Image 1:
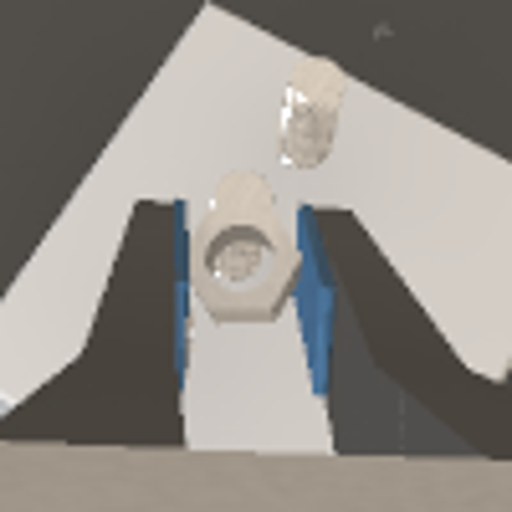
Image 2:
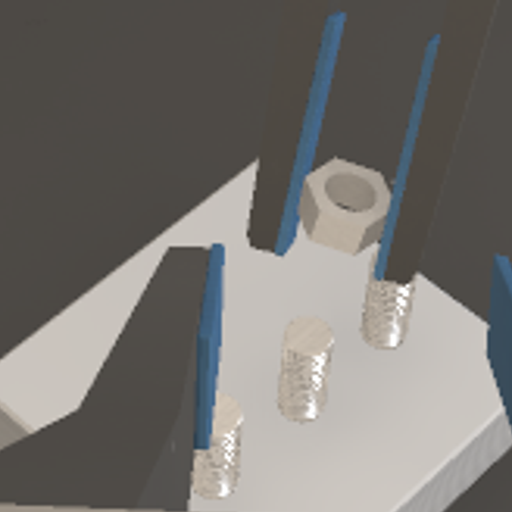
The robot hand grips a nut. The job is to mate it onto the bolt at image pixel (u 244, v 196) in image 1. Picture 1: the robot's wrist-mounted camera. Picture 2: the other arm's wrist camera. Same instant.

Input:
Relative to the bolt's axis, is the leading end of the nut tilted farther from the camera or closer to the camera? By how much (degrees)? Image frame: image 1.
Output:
farther, 10°
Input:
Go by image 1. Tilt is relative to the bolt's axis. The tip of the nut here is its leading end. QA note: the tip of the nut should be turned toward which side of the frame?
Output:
Left
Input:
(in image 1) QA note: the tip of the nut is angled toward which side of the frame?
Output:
Right
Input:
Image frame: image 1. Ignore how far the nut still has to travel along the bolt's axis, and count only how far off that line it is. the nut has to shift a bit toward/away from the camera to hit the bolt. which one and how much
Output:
away, 11.4 mm
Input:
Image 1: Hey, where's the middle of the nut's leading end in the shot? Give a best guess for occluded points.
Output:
[245, 273]
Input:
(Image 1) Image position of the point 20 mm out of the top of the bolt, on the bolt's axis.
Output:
[261, 97]
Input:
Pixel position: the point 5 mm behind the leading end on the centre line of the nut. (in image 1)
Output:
[240, 258]
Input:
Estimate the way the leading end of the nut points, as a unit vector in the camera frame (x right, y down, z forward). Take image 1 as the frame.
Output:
[0.16, 0.27, 0.95]
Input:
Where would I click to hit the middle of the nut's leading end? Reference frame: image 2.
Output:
[338, 222]
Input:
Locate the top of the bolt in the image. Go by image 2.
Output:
[308, 335]
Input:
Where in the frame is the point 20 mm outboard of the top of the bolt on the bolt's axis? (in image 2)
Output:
[321, 227]
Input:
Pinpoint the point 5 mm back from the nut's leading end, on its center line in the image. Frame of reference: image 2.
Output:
[350, 192]
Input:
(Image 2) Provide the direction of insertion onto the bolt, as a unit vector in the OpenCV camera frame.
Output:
[-0.03, 0.58, 0.81]
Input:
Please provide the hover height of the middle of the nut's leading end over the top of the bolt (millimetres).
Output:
7.4 mm
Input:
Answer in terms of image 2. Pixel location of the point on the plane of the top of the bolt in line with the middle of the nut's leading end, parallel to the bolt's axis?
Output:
[333, 261]
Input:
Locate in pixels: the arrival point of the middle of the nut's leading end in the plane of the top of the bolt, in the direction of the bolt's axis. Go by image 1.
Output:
[239, 304]
